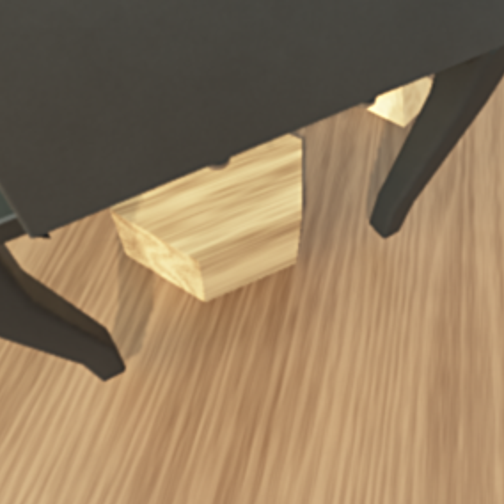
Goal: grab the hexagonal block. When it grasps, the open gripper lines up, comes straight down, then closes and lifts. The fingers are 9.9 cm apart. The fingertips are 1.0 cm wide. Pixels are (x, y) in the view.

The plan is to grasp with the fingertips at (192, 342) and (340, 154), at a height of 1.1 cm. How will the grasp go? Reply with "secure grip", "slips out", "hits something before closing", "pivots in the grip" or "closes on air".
slips out
